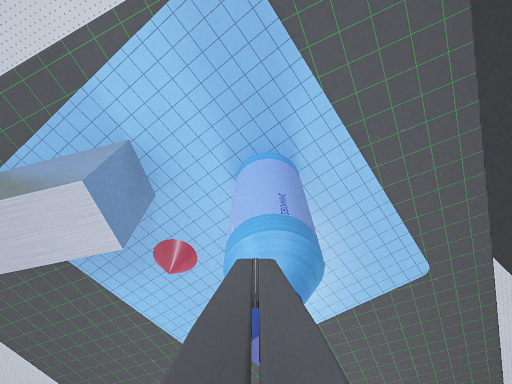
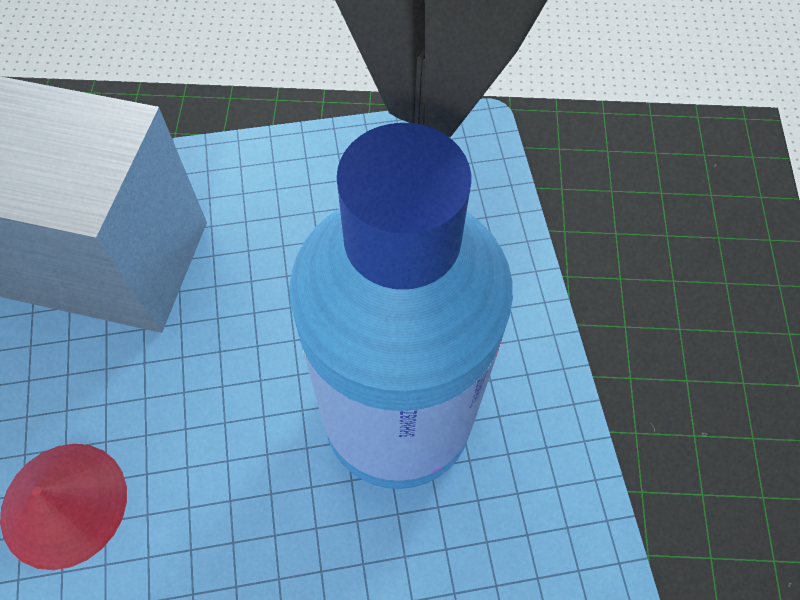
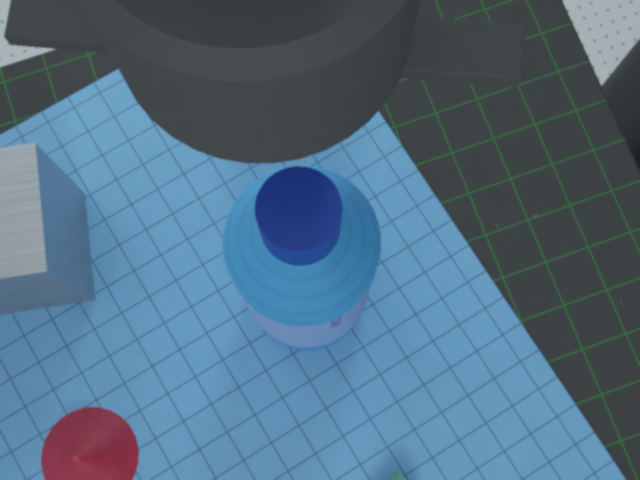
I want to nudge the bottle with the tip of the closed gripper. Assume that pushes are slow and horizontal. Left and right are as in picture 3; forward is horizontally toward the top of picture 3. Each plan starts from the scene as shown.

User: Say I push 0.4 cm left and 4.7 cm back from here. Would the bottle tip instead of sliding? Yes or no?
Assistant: Yes

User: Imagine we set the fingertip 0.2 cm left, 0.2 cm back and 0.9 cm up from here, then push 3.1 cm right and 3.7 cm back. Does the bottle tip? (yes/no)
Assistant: yes

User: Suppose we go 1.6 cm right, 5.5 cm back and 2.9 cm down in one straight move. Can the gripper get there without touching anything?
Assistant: No
